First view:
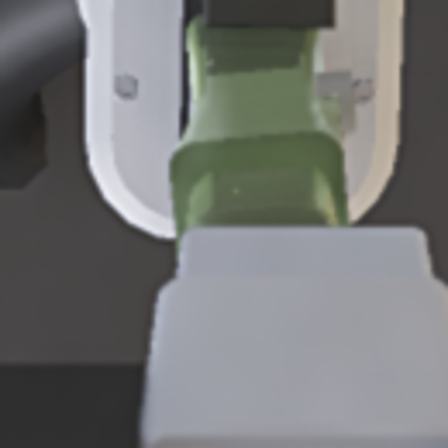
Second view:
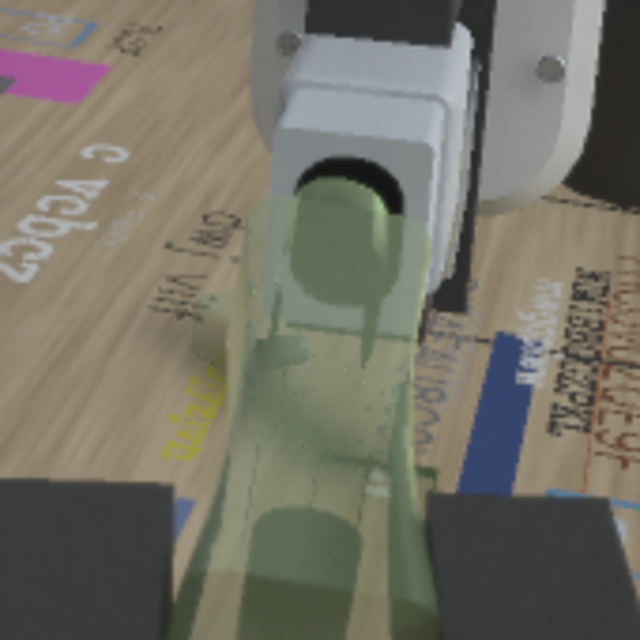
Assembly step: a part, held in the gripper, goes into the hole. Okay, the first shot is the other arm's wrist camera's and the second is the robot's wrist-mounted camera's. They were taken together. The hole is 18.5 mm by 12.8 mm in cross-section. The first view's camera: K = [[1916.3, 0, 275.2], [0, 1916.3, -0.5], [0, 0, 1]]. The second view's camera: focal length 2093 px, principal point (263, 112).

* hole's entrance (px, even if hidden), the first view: (303, 312)
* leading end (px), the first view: (262, 253)
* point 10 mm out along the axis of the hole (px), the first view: (301, 269)
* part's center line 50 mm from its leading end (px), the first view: (259, 128)
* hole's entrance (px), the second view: (346, 232)
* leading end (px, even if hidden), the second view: (332, 246)
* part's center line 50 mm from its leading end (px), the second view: (313, 478)
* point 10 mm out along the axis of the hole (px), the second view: (335, 268)
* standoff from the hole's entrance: 14 mm
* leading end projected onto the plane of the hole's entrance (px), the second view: (347, 199)
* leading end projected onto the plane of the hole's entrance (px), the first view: (261, 310)

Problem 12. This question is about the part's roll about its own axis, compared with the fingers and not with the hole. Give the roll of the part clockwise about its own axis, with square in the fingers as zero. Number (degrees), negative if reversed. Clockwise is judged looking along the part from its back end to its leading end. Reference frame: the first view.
7

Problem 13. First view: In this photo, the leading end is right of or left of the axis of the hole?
left

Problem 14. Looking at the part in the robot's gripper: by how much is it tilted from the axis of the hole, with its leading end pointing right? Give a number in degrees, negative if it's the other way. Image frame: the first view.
1

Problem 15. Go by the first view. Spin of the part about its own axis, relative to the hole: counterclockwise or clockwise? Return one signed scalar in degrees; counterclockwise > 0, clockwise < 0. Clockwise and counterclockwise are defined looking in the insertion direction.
-5

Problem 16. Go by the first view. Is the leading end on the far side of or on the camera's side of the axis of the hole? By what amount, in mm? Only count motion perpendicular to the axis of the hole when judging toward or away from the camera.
0 mm

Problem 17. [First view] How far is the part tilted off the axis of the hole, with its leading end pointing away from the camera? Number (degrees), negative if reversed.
-5

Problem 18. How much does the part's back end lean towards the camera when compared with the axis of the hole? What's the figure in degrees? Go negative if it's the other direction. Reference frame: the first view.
-5
